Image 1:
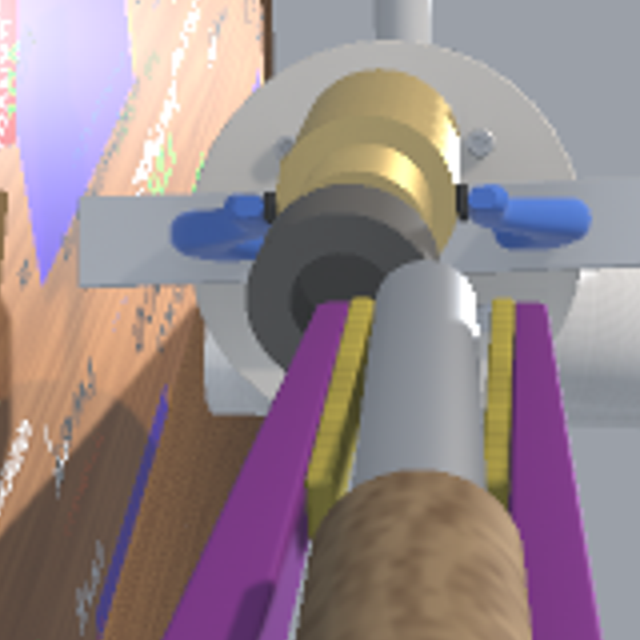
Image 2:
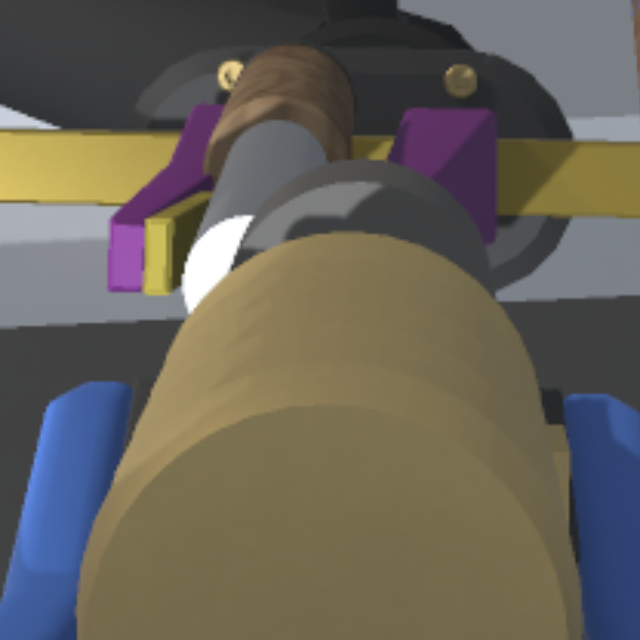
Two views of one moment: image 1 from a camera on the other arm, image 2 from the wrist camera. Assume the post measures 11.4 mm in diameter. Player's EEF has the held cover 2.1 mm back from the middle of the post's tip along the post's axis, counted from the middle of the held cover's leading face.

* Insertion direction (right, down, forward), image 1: [0.06, 0.25, -0.97]
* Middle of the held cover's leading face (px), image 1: (342, 302)
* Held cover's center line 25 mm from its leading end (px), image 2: (353, 378)
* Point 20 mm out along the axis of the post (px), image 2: (234, 349)
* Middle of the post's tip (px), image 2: (250, 283)
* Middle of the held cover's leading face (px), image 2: (362, 289)
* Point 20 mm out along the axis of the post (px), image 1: (427, 246)
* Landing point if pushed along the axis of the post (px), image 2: (362, 283)
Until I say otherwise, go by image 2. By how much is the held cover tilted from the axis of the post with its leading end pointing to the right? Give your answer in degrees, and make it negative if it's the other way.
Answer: +1
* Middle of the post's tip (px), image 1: (425, 307)
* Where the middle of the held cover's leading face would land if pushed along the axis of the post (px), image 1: (340, 309)
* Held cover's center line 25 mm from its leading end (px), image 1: (360, 229)
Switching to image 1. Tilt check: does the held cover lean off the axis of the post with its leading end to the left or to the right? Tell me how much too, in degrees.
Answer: Left, 1°
